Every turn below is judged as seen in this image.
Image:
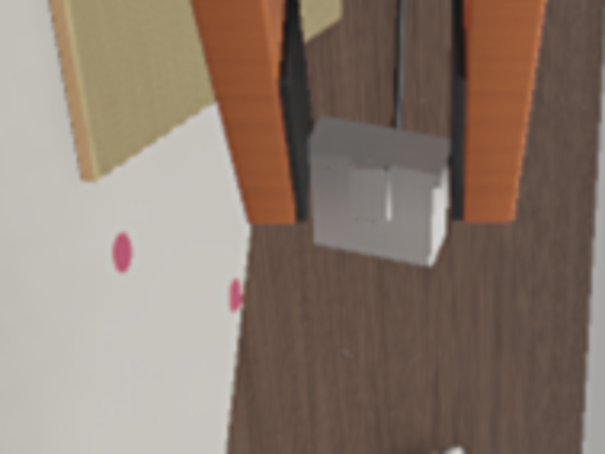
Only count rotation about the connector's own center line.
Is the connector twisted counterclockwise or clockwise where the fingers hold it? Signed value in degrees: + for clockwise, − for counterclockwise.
15
